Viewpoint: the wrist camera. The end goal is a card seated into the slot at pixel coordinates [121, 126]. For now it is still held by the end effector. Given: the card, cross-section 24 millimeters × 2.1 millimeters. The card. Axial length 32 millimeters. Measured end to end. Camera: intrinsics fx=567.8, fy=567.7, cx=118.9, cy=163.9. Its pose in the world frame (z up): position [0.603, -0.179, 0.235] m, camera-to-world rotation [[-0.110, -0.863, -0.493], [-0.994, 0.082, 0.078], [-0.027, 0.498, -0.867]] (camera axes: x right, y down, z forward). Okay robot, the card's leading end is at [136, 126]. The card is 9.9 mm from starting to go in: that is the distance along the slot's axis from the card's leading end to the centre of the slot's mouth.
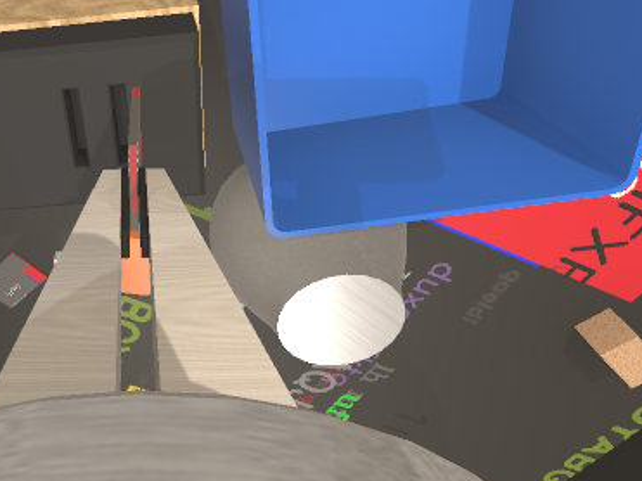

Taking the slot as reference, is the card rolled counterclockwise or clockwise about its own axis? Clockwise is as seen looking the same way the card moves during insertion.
Clockwise
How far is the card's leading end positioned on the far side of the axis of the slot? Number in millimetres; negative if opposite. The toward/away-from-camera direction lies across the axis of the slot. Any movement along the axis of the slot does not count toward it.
-5.0
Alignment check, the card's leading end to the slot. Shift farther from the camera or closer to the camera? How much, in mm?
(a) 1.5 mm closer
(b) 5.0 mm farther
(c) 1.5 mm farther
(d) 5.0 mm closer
b
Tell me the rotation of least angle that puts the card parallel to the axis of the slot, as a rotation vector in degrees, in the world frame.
[2, 2, 0]
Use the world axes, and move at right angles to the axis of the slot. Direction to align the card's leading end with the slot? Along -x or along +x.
-x
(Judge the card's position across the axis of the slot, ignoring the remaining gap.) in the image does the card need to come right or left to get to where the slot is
left
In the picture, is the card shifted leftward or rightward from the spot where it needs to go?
It's shifted rightward.
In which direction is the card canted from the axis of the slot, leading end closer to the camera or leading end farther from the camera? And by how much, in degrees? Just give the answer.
2° closer
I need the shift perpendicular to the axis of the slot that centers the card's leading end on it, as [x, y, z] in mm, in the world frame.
[-4.4, 5.1, 0.0]
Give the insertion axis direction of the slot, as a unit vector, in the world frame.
[0.00, 0.00, -1.00]
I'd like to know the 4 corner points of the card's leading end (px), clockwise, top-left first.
[132, 86], [140, 86], [141, 162], [133, 162]
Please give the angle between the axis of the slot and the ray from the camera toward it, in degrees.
26
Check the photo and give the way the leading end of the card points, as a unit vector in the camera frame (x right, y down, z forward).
[0.05, -0.52, 0.85]
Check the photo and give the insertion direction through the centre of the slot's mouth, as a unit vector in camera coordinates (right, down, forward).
[0.03, -0.50, 0.87]
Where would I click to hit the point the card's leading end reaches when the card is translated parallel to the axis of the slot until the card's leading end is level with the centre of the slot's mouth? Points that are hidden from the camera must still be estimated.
[136, 111]
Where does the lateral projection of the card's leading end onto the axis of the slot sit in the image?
[120, 141]
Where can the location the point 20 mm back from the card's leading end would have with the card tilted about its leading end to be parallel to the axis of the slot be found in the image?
[136, 161]
